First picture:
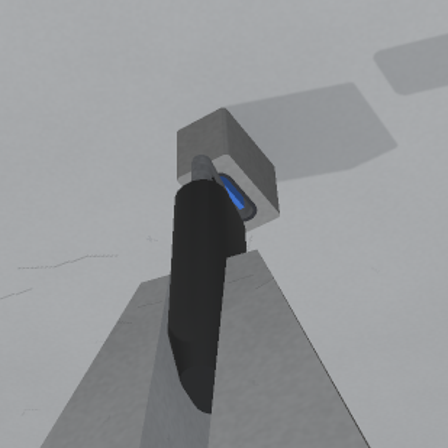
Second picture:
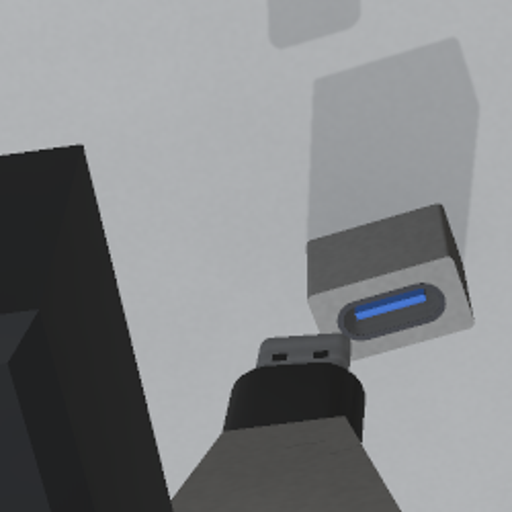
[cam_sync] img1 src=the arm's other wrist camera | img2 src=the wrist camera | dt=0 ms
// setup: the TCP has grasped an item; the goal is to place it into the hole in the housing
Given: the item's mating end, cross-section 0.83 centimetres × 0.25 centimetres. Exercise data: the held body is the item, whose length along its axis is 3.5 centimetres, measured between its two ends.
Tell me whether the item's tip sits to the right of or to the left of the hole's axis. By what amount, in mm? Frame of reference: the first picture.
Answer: 2 mm left
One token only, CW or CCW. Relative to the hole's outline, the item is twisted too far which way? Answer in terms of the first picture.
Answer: CW
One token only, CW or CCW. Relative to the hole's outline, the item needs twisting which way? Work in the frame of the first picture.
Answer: CCW
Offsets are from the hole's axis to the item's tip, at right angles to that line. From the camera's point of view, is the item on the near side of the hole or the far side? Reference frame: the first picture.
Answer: The near side.
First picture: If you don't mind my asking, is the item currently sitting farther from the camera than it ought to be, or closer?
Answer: closer
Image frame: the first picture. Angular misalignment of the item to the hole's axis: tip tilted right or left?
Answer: right
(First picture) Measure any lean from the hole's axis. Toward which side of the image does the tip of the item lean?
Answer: Right
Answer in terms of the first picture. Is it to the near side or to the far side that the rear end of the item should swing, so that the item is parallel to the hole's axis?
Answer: far side
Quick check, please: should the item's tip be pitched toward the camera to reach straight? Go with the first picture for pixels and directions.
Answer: Yes
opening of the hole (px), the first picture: [229, 197]
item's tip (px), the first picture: [210, 178]
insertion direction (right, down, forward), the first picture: [0.03, -0.69, 0.72]
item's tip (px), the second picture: [305, 345]
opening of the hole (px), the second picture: [391, 312]
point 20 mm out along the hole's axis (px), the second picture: [406, 453]
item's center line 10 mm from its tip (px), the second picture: [295, 416]
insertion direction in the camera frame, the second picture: [0.00, -0.42, 0.91]
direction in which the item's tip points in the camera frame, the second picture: [0.10, -0.43, 0.90]
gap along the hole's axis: 4 mm
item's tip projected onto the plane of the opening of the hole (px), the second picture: [305, 318]
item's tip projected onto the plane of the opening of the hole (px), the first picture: [209, 156]
